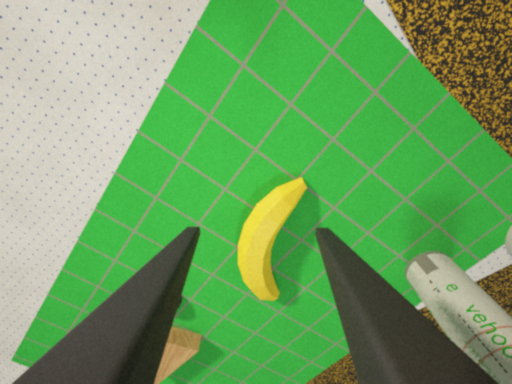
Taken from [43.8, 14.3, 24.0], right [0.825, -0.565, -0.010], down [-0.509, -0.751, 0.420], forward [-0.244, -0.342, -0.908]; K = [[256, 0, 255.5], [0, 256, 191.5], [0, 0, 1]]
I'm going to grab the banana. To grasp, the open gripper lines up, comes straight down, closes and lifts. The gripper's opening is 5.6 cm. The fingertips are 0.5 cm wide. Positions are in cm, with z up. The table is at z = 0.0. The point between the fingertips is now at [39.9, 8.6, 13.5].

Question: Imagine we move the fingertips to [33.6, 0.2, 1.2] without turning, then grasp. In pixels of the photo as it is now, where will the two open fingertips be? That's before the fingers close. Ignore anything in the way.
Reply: [228, 248] and [279, 249]

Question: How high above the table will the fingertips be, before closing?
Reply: 1.2 cm

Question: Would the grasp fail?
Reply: No

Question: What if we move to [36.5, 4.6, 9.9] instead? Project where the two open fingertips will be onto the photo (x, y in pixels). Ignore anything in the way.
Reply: [210, 264] and [290, 265]

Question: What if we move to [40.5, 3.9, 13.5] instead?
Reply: [265, 285] and [368, 286]
